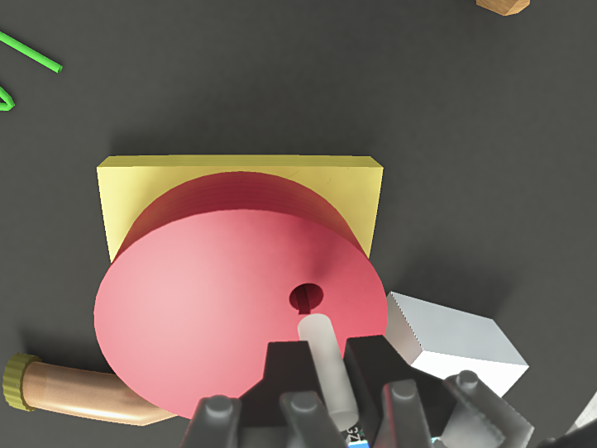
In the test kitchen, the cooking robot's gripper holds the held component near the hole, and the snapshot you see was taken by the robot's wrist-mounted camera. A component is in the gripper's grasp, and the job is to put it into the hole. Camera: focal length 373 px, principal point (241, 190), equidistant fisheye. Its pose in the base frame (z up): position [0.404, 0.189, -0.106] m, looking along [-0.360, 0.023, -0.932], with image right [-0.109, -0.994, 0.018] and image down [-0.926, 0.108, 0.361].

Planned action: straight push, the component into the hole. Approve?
Yes. It's lined up and straight, so guide it straight in.
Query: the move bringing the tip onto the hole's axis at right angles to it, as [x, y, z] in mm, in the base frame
[0.4, 0.1, 0.0]
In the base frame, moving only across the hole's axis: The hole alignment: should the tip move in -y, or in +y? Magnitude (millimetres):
0 mm
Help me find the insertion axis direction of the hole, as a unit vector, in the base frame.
[0.00, 0.00, -1.00]
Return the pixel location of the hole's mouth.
(306, 297)
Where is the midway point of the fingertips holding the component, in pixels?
(325, 356)
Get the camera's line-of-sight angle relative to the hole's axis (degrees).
39.2°
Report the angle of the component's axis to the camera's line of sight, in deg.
43.6°
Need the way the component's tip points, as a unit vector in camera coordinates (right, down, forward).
[-0.02, -0.36, 0.93]
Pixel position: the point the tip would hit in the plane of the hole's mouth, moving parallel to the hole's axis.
(306, 298)
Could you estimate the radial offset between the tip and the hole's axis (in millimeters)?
0 mm
